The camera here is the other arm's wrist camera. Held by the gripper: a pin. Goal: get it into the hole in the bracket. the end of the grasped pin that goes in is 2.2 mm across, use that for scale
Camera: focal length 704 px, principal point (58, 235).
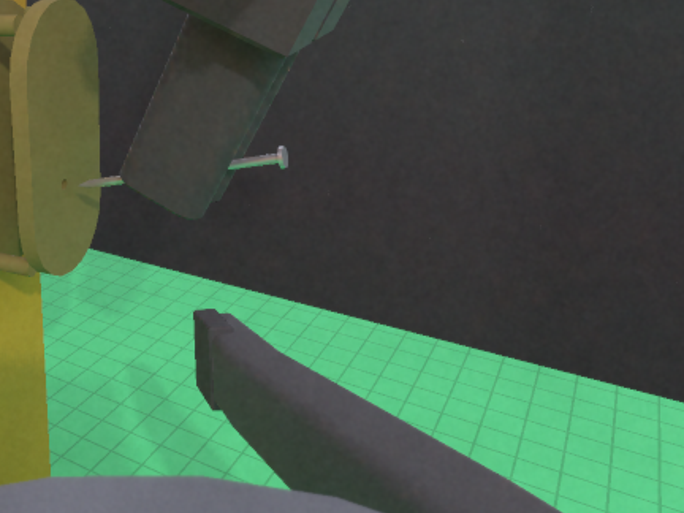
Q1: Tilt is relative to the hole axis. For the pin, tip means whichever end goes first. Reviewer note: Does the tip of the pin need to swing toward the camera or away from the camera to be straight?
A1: The tip needs to swing 5° toward the camera.
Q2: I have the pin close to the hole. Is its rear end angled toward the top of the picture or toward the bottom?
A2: Top
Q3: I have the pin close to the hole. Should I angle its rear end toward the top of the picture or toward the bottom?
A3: Bottom
